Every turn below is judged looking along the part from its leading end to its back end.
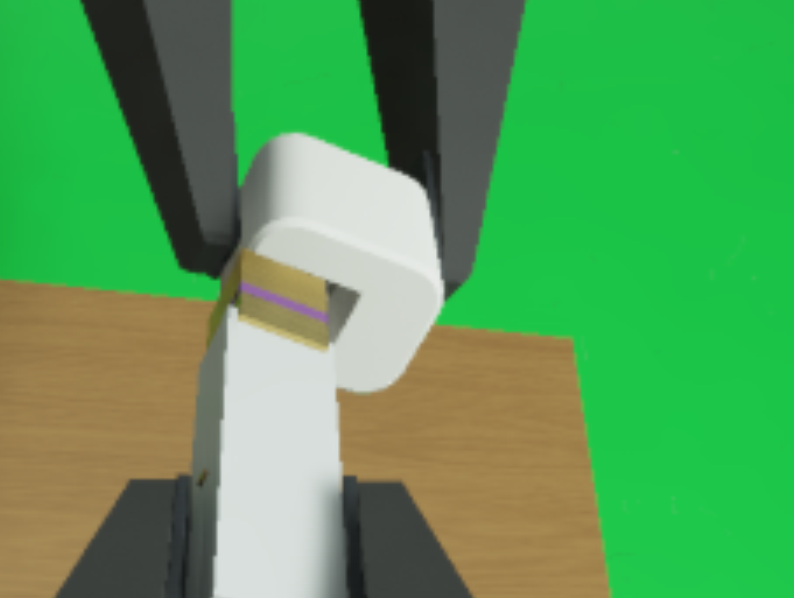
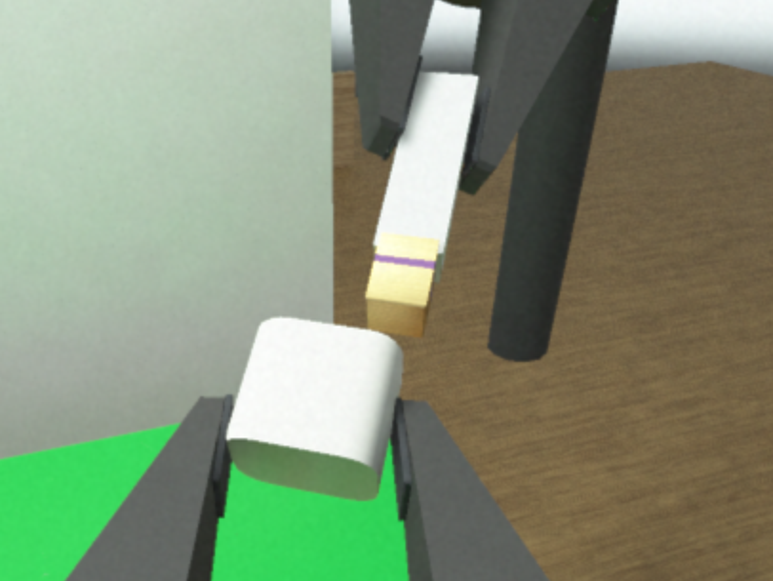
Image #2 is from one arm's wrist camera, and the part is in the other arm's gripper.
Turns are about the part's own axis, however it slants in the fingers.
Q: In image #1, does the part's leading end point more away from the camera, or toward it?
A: Away

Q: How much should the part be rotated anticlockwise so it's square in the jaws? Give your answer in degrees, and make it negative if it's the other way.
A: -23
